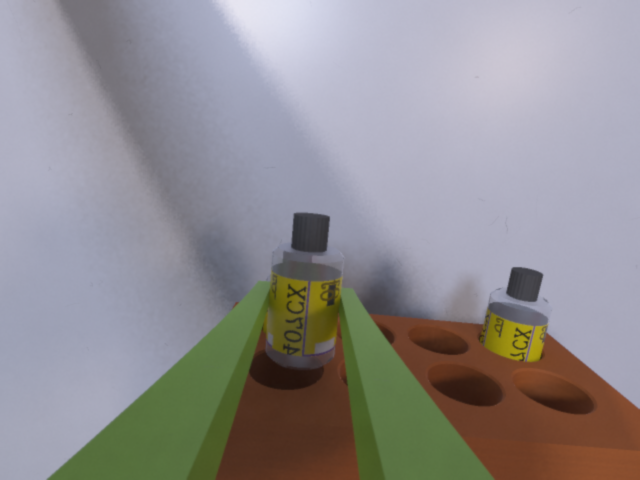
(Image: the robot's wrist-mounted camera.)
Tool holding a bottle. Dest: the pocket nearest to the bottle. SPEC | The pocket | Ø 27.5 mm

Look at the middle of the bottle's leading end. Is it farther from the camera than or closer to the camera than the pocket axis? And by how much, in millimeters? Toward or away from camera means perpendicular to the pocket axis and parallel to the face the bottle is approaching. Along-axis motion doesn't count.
1 mm farther

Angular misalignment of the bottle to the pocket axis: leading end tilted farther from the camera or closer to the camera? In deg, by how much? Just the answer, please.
3 degrees closer

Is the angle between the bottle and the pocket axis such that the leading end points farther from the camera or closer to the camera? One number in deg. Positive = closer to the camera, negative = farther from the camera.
3
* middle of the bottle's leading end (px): (299, 355)
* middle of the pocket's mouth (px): (285, 366)
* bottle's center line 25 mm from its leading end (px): (305, 291)
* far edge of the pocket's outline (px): (287, 347)
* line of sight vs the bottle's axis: 63 degrees
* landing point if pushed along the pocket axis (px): (298, 366)
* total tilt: 3 degrees
